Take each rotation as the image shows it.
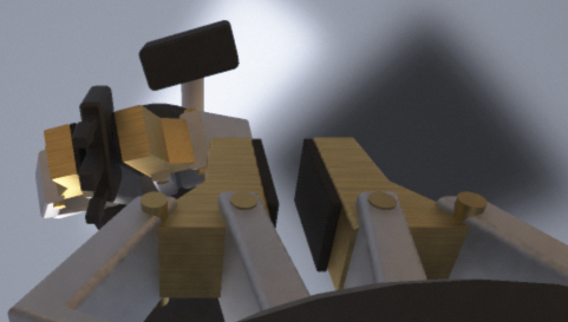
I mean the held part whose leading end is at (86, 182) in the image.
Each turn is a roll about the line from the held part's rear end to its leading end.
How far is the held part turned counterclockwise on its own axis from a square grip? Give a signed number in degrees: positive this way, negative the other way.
-14
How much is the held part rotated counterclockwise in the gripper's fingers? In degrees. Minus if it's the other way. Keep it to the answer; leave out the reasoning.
-14
